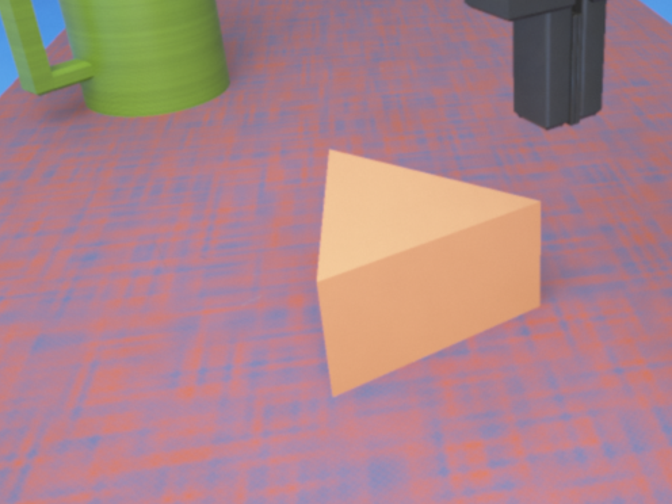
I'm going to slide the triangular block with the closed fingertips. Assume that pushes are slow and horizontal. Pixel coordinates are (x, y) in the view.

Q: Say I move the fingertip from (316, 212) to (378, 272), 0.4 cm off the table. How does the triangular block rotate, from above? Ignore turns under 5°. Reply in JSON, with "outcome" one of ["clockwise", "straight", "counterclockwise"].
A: {"outcome": "straight"}
